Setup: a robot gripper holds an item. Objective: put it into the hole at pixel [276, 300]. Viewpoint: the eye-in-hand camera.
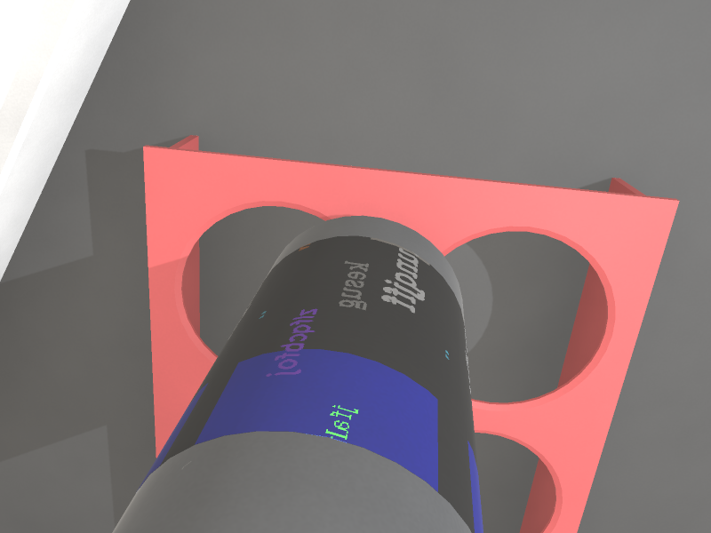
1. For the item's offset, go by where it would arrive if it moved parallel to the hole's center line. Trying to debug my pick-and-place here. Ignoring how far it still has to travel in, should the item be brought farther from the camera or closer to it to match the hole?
Farther
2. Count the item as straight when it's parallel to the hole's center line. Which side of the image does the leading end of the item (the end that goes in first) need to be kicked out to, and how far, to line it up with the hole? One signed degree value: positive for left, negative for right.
3.7°
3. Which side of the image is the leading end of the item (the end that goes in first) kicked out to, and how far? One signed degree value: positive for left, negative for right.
-3.7°
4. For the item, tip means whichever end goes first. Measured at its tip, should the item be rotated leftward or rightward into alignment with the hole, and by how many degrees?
Leftward, 3.7°
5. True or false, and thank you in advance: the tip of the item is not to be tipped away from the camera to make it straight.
False
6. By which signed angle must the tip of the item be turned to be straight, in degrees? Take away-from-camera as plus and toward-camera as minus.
+3.0°
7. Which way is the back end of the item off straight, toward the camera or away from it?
Away from the camera, by 3.0°.
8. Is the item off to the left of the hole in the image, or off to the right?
It's off to the right.
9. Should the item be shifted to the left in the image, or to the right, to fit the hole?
It should be shifted to the left.
